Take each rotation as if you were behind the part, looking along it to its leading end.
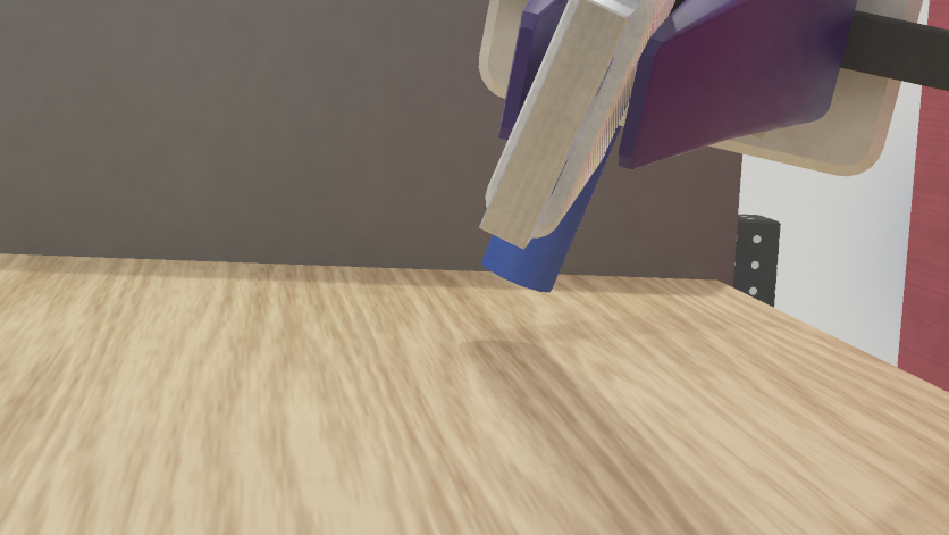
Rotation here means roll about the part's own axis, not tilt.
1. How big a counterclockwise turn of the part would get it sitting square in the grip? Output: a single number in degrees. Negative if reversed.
-13

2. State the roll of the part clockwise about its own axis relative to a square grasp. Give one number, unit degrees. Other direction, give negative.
-13
